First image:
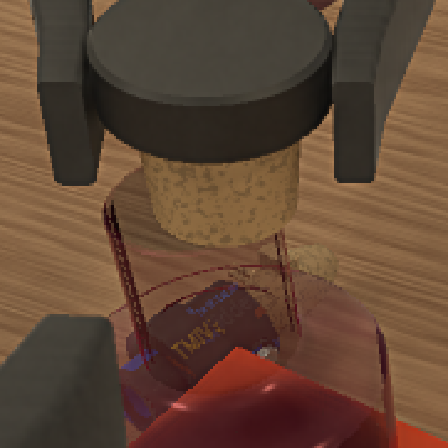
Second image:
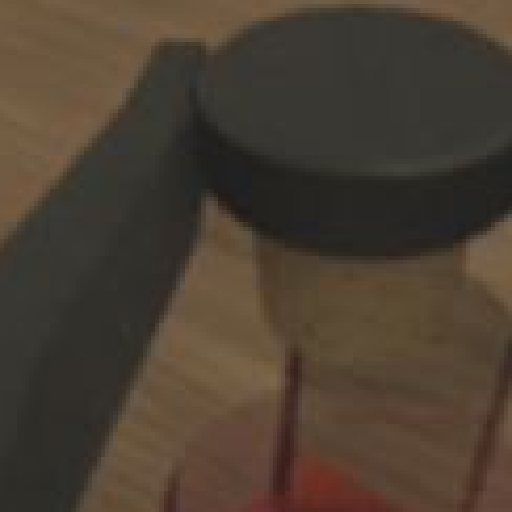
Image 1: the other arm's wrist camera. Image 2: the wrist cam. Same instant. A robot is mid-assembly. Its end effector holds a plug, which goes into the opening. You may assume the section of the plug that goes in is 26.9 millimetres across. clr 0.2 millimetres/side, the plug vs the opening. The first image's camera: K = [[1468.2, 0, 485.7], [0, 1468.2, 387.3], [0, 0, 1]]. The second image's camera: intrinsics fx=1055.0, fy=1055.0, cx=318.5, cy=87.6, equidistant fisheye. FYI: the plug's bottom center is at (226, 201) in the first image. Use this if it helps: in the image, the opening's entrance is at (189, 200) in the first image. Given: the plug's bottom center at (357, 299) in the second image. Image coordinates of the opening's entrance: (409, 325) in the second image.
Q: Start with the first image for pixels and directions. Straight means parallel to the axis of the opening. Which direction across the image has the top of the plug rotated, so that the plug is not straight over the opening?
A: Right
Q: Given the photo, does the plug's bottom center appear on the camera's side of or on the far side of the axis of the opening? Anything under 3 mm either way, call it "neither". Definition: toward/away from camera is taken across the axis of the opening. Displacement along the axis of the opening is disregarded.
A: camera's side
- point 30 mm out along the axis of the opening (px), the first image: (154, 48)
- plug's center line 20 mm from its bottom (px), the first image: (216, 101)
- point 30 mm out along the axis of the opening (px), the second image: (449, 120)
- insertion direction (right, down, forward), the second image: [-0.10, 0.87, 0.48]
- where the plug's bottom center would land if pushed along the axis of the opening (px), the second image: (356, 307)
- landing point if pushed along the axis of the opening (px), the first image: (227, 207)
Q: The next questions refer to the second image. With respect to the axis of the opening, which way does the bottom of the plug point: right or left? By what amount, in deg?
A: 5 deg right
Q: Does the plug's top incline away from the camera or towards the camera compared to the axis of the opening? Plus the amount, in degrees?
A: 1 deg towards
